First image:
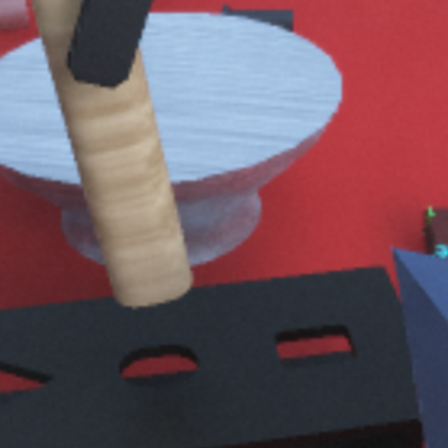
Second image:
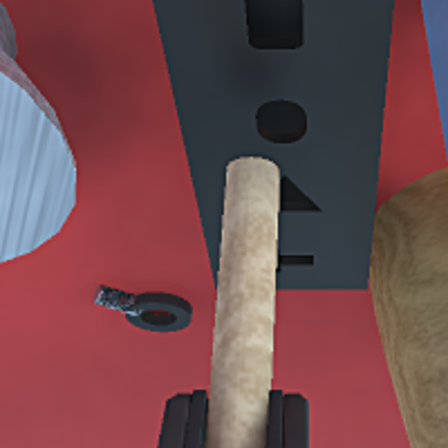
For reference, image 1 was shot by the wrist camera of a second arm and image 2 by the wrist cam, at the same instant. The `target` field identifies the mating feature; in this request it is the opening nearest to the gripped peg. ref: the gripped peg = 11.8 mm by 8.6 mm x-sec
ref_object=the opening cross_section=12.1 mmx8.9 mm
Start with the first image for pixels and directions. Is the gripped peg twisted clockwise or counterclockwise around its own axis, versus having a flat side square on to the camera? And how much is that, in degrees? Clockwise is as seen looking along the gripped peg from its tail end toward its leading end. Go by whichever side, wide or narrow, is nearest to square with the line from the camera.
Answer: Clockwise, 5°

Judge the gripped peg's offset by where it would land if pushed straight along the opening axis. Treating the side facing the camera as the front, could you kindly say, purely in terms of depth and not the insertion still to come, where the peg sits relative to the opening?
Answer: Behind it

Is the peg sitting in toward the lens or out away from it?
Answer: out

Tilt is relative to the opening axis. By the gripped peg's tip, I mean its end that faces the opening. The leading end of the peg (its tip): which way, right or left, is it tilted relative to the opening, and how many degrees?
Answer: Right, 7°

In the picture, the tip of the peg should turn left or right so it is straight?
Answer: left

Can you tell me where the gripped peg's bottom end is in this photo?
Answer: [153, 285]

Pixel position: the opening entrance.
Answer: [158, 365]

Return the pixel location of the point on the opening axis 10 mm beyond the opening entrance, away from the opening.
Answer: [153, 314]

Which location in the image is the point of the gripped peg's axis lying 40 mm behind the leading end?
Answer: [89, 37]

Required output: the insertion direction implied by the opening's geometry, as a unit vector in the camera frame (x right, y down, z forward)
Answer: [0.02, 0.79, 0.61]

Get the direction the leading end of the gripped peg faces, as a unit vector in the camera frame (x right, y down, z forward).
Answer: [0.14, 0.77, 0.62]

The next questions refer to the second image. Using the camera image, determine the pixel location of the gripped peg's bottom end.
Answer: [253, 175]

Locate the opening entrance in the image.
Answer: [281, 122]

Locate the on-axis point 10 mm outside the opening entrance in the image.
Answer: [279, 168]

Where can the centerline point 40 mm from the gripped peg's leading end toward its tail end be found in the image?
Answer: [238, 423]

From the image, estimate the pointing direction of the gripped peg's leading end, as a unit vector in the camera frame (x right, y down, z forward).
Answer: [0.02, -0.86, 0.52]

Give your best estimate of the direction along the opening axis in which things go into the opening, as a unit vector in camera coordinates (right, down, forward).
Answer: [0.01, -0.79, 0.62]

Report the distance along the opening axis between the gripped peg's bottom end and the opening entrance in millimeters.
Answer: 11.8 mm

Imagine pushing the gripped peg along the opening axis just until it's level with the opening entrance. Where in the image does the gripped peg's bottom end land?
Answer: [256, 120]

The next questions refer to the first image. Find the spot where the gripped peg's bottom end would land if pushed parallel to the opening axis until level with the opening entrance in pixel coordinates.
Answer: [159, 346]
